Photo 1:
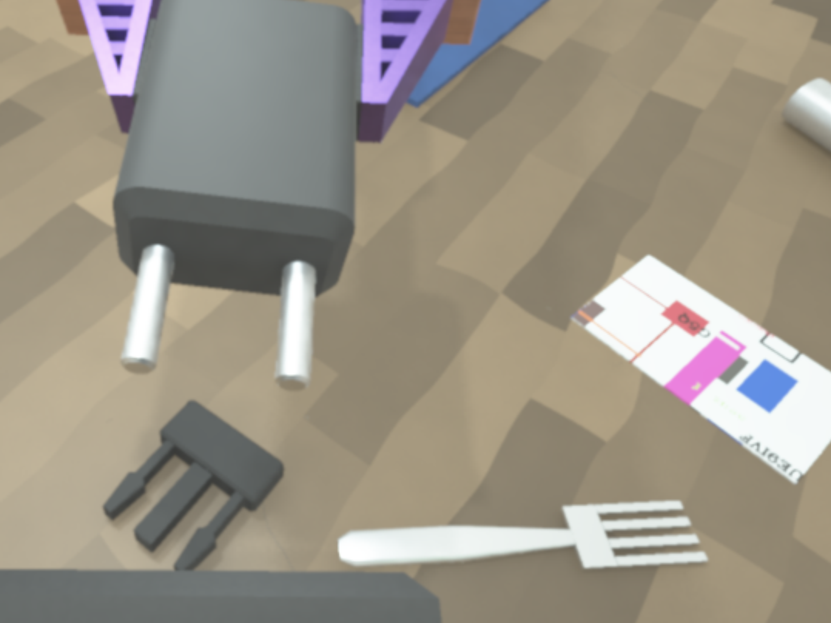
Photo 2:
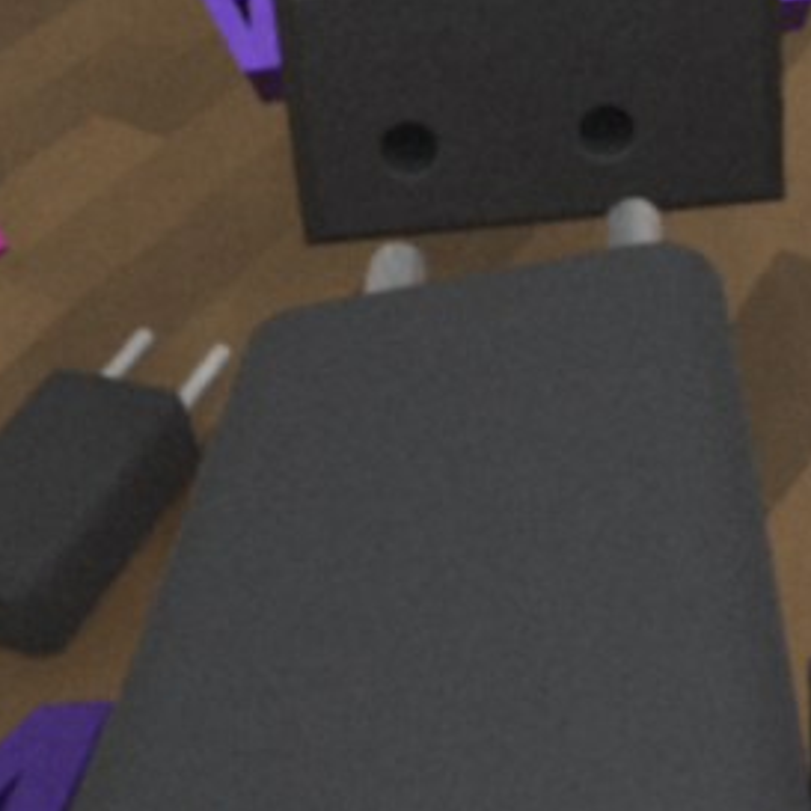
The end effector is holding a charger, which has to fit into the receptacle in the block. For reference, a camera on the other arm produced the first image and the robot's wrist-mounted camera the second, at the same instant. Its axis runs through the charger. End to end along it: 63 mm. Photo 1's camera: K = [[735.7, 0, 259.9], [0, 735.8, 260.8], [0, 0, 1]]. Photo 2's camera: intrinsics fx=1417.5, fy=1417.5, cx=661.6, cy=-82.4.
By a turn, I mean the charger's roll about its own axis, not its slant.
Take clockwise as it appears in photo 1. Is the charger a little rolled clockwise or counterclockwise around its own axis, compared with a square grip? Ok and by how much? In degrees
8° clockwise

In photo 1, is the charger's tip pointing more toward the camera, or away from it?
toward
